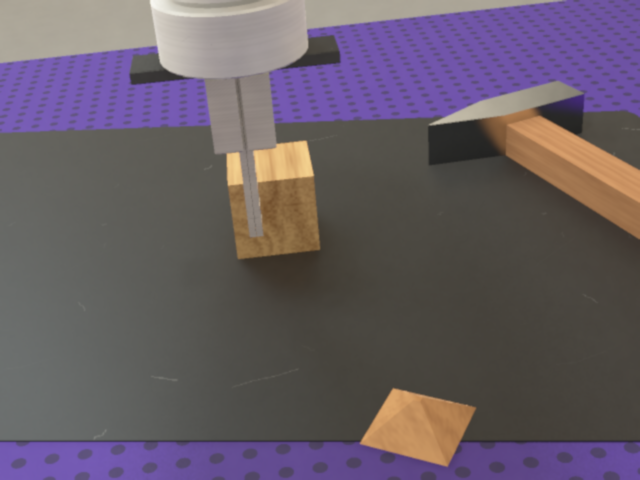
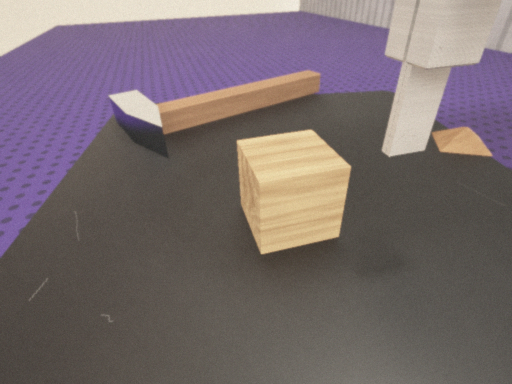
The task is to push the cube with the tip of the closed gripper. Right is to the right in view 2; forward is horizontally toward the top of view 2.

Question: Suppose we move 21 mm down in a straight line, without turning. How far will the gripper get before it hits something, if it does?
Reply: All the way
